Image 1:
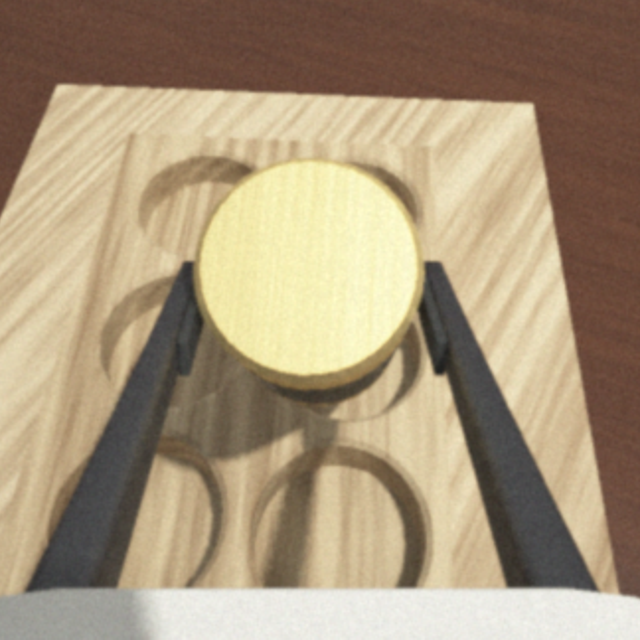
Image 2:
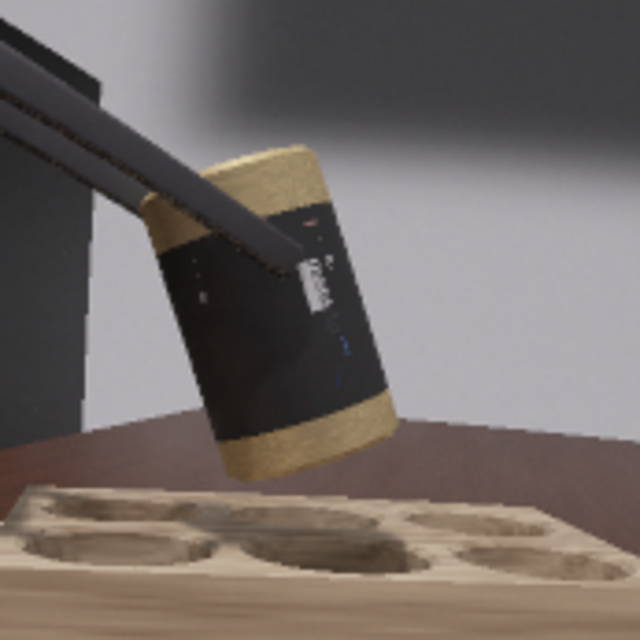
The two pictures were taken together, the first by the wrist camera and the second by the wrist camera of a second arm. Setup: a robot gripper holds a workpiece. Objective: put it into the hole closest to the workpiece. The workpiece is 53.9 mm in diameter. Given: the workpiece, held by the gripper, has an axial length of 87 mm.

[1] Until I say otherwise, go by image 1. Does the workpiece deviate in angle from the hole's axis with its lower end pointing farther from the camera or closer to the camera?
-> Farther
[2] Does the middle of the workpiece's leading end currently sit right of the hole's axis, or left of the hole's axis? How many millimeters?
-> 9.9 mm left
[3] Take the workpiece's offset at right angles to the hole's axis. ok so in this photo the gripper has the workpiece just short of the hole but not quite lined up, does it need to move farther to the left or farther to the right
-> farther to the right
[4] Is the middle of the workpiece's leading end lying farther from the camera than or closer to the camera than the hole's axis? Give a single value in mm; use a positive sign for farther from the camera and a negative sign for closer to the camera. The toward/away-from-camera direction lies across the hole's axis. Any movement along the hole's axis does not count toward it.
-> -7.3
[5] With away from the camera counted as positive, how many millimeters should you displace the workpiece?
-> 7.3 mm
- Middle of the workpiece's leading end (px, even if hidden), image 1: (319, 323)
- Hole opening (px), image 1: (346, 344)
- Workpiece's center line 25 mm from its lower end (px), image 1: (316, 310)
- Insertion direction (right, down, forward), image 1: [0.01, 0.66, 0.75]
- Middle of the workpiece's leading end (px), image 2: (314, 453)
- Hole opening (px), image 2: (339, 551)
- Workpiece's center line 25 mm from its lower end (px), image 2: (289, 373)
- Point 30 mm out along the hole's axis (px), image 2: (346, 450)
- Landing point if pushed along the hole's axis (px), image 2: (308, 543)
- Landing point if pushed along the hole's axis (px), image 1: (319, 361)
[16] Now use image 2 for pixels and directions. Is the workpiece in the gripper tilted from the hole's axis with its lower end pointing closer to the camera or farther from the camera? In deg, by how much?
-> 4° farther
